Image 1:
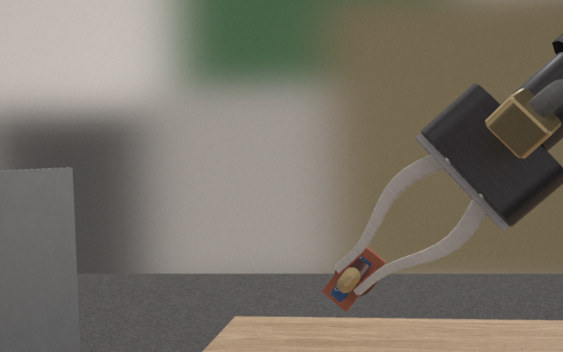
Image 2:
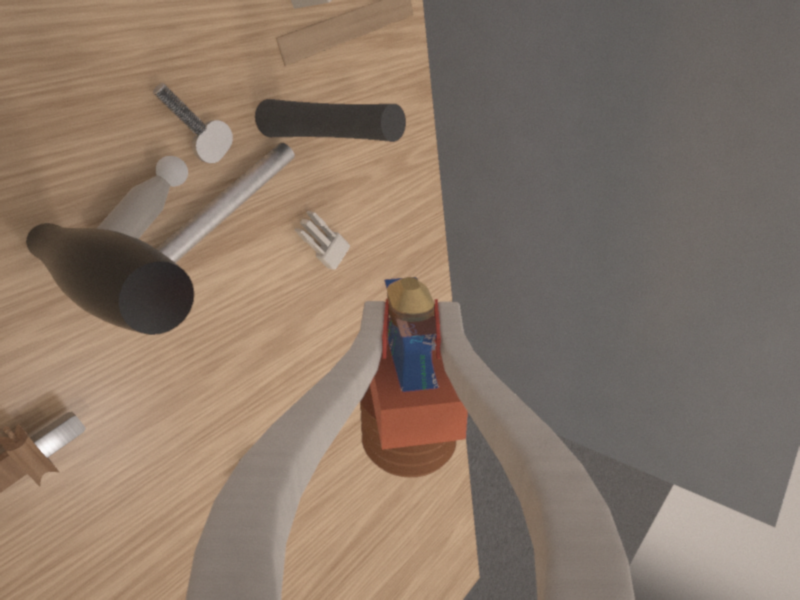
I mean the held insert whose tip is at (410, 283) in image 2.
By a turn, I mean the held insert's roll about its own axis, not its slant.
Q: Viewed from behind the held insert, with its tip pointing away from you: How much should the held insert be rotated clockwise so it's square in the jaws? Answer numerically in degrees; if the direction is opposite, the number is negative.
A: -11
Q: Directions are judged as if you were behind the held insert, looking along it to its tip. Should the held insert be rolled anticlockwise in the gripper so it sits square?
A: yes
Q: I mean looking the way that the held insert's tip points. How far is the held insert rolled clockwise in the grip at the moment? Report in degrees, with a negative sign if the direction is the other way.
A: 11
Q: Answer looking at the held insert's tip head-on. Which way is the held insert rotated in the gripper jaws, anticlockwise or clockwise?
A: anticlockwise
